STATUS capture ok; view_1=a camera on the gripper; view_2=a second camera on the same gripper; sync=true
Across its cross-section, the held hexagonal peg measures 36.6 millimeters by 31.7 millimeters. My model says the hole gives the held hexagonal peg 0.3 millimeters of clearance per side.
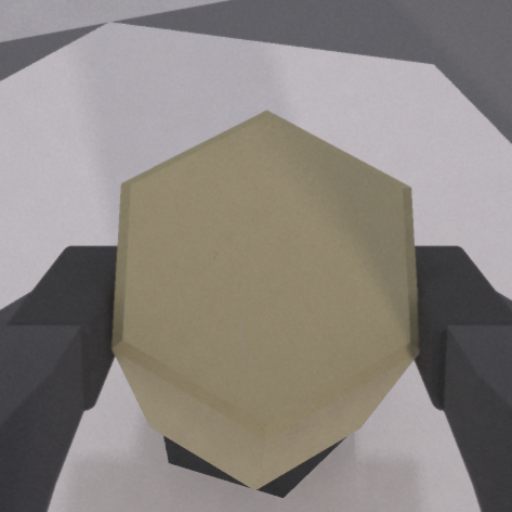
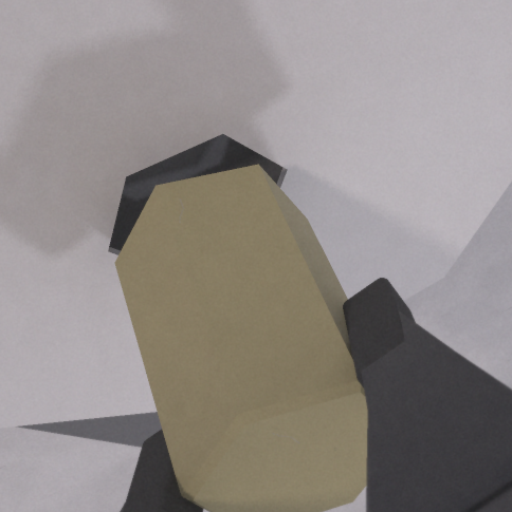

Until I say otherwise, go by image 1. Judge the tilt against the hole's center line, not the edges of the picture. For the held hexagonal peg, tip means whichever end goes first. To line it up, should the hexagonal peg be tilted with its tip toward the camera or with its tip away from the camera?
Tilt it 7° with its tip toward the camera.

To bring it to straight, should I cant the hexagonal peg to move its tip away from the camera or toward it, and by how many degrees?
Tip toward the camera, 7°

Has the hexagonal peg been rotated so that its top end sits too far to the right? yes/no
yes

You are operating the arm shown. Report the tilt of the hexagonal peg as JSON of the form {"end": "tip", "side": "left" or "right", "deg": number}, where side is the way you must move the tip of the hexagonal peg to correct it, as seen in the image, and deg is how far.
{"end": "tip", "side": "right", "deg": 2}

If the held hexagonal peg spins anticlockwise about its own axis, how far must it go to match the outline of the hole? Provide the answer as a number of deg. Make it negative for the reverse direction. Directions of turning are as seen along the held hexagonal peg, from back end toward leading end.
13

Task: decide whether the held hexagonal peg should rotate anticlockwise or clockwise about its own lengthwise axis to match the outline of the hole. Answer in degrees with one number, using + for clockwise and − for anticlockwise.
-13
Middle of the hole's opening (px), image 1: (255, 384)
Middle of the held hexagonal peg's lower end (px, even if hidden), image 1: (255, 369)
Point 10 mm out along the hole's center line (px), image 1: (255, 363)
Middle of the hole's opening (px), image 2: (199, 209)
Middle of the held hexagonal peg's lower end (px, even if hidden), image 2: (212, 236)
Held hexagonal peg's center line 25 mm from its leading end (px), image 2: (250, 332)
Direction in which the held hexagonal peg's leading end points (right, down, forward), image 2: [-0.36, -0.66, 0.66]
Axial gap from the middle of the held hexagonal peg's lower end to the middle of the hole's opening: 7 mm
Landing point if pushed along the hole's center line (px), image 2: (199, 209)
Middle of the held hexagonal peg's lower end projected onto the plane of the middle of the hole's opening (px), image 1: (255, 384)
